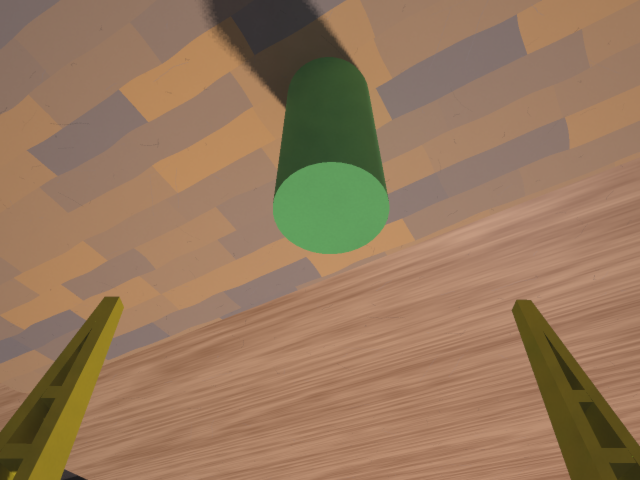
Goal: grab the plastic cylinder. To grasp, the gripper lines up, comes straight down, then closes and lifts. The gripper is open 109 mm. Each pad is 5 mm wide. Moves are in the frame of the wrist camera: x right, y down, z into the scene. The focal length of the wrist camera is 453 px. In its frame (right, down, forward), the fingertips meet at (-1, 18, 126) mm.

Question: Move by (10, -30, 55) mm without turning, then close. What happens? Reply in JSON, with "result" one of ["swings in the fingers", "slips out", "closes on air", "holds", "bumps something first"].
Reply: {"result": "slips out"}
